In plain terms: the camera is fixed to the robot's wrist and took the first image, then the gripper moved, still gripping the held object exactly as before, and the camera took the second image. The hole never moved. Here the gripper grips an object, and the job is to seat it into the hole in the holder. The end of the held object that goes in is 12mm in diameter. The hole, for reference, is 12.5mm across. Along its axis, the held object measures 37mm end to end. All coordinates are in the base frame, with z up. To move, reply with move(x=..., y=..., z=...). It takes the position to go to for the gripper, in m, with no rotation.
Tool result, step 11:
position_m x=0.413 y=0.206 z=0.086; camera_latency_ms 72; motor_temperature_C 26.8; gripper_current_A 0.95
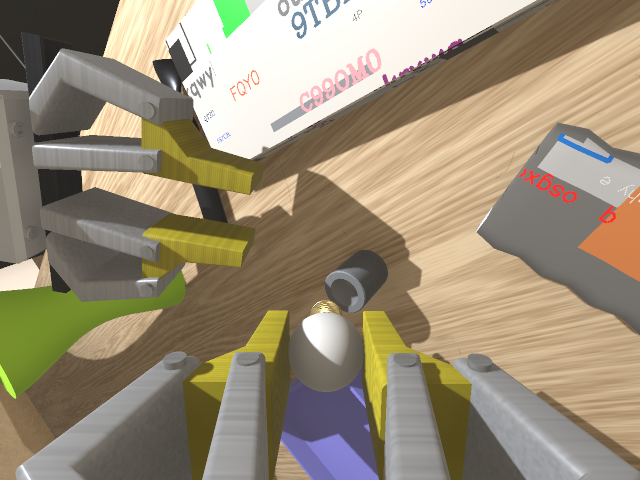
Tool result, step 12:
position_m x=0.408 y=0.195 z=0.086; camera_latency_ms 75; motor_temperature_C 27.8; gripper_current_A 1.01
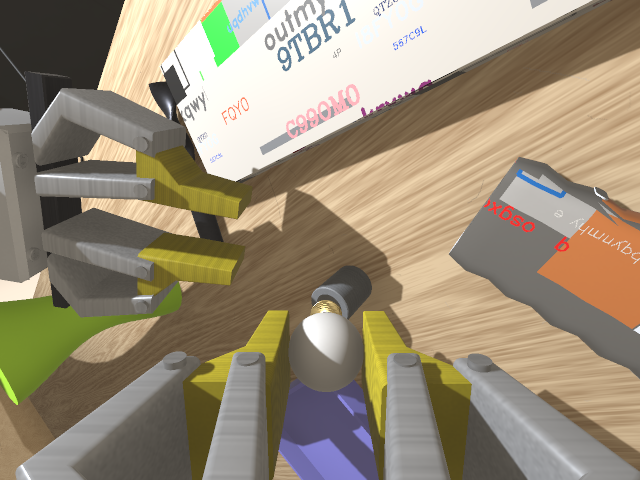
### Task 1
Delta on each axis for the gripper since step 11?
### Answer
x=-0.005 y=-0.011 z=0.000

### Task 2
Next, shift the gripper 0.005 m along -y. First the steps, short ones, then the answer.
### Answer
Now at x=0.408 y=0.195 z=0.086
Move by x=0.000 y=-0.005 z=0.000
x: 0.408 + 0.000 = 0.408
y: 0.195 - 0.005 = 0.190
z: 0.086 + 0.000 = 0.086
Final answer: move(x=0.408, y=0.190, z=0.086)
